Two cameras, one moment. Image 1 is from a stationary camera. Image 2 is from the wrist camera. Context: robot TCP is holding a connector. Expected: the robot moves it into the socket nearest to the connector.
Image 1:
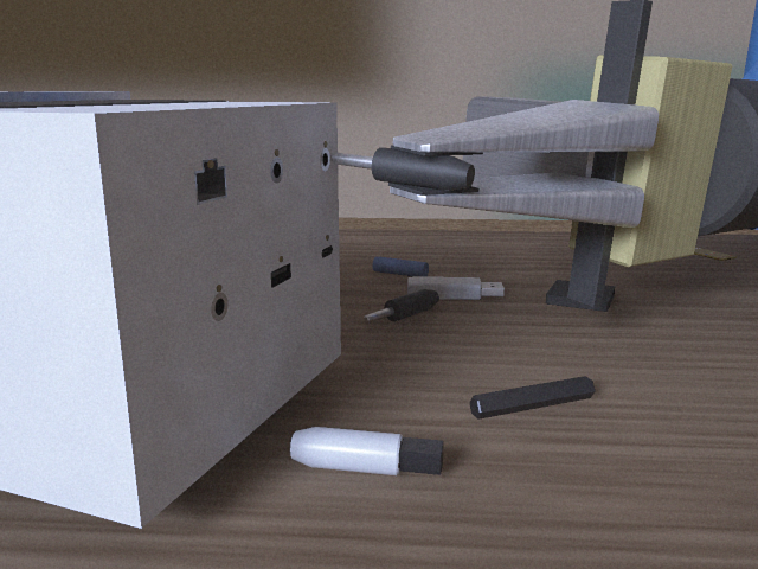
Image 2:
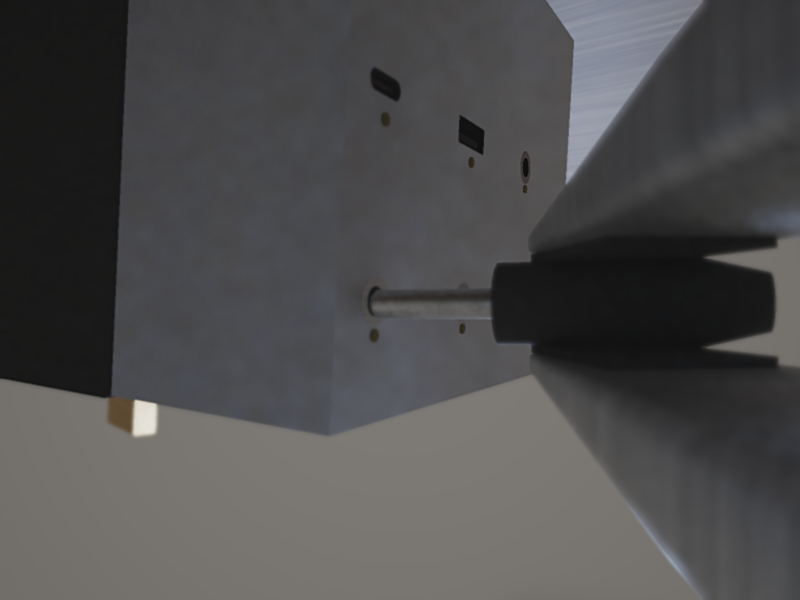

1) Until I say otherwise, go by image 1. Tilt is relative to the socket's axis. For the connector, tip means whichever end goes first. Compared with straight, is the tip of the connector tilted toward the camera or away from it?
The tip is tilted 7.8° away from the camera.
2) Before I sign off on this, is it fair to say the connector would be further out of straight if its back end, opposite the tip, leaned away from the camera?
No
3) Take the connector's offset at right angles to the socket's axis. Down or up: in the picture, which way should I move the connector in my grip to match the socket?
down
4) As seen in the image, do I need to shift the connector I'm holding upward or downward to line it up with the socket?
downward
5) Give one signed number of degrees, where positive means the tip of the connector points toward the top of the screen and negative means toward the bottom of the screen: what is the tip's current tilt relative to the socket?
4.5
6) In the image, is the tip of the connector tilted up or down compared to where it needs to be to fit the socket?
up
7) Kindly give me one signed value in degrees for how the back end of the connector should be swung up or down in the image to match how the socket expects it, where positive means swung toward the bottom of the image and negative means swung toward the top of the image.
-4.5°
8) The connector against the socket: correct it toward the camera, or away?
toward the camera
